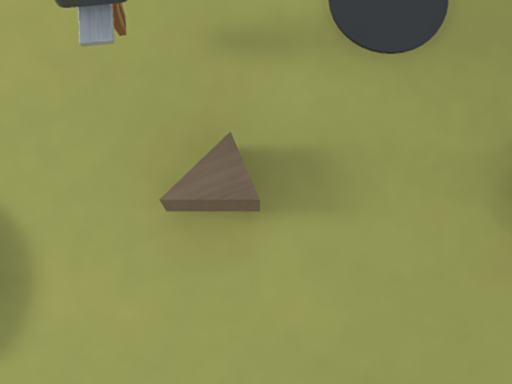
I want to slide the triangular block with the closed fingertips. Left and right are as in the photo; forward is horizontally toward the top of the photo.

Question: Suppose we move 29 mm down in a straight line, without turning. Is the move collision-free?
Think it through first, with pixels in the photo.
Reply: Path of the gripper's tip: (122, 26) to (129, 42)
Height above the table: 39 mm to 10 mm
Nothing is in the way.
Answer: Yes
